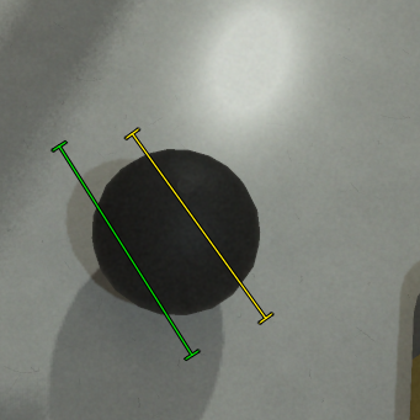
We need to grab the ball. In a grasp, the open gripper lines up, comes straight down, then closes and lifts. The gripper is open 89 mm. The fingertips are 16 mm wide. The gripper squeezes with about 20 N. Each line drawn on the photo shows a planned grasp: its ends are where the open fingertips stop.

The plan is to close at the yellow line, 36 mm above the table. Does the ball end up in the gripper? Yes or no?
Yes
